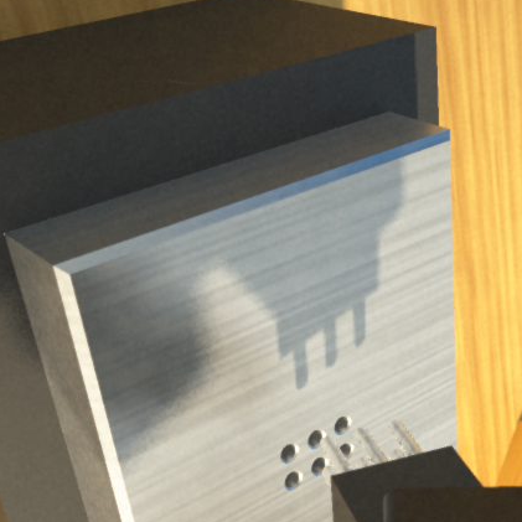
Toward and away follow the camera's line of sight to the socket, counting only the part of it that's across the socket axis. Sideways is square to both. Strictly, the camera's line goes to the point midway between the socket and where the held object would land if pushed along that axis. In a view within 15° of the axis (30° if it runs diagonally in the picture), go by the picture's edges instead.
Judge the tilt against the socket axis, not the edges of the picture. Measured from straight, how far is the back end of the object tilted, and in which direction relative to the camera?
12°, toward the camera
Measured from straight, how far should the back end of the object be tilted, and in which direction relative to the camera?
12°, away from the camera
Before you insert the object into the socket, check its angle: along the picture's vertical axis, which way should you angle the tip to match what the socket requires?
Down
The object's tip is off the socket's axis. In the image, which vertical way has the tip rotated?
Up
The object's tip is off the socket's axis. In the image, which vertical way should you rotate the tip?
Down
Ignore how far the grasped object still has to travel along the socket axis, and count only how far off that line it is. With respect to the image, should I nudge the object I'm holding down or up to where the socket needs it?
down
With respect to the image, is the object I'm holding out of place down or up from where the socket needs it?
up
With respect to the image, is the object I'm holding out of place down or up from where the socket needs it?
up
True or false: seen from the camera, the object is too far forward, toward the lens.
True
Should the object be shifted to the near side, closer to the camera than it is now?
No
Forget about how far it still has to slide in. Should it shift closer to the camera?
No
